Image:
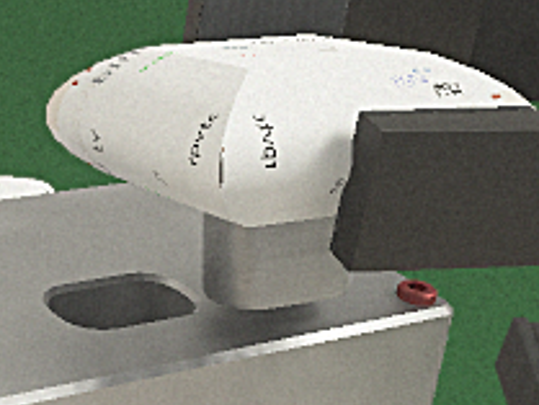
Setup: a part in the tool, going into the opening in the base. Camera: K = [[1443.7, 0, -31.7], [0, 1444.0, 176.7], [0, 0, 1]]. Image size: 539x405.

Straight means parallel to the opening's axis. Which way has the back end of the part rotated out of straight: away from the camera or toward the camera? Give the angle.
Away from the camera, 8.2°
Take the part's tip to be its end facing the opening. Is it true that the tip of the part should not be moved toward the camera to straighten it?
Yes
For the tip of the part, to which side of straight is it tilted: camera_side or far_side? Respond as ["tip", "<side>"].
["tip", "camera_side"]
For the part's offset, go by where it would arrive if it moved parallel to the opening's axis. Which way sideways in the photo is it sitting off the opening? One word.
right
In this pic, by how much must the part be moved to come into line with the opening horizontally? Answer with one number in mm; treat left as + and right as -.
+24.7 mm
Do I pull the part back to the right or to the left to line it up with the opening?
left
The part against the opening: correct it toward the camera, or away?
toward the camera
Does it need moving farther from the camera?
No.
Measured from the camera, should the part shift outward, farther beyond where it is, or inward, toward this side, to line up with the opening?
Inward
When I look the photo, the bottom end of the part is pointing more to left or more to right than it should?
right
